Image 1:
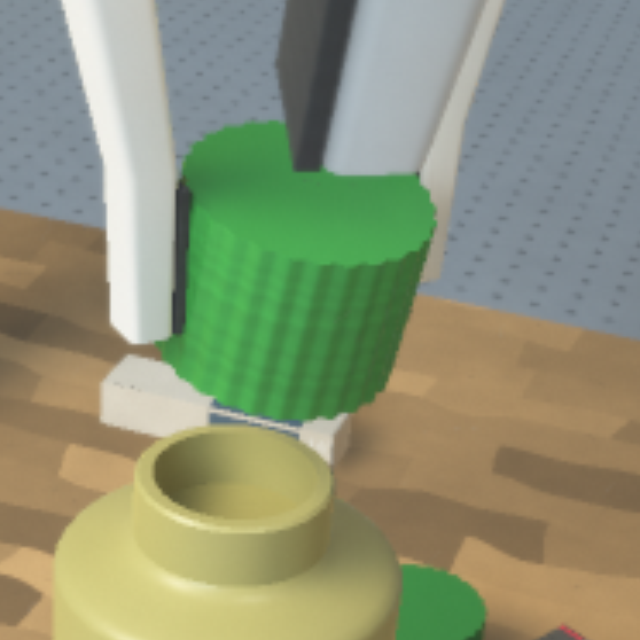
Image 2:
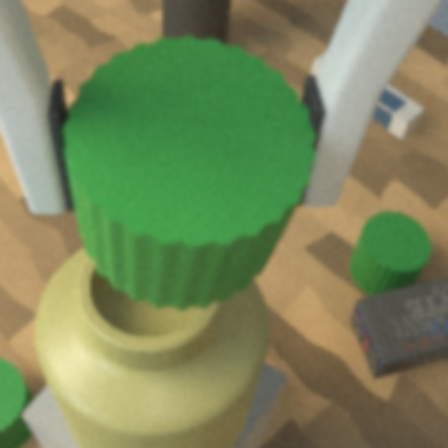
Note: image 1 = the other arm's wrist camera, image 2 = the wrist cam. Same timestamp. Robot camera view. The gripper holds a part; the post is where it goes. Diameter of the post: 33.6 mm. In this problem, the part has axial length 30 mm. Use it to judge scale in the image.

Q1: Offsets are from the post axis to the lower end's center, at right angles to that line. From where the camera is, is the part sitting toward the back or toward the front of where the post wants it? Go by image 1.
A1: back
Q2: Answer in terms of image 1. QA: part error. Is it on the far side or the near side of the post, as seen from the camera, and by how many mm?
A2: Far side, 5.3 mm
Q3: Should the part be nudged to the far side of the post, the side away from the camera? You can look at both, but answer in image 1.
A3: No
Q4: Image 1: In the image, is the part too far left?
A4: No
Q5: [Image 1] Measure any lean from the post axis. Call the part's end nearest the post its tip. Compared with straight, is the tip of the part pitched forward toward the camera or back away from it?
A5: The tip is pitched back away from the camera.
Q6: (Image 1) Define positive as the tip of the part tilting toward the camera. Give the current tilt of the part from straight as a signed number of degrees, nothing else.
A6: -8
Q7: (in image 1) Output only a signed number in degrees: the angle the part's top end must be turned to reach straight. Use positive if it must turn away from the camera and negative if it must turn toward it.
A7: 8
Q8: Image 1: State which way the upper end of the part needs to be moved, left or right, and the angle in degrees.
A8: Left, 8 degrees
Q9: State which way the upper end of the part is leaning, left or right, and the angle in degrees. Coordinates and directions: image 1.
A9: Right, 8 degrees
